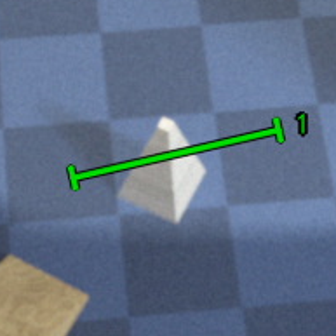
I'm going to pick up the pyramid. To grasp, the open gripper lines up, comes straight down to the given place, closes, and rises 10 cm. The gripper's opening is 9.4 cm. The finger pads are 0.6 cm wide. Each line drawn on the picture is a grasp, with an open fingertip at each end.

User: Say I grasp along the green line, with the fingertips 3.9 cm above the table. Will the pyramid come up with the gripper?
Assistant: No.
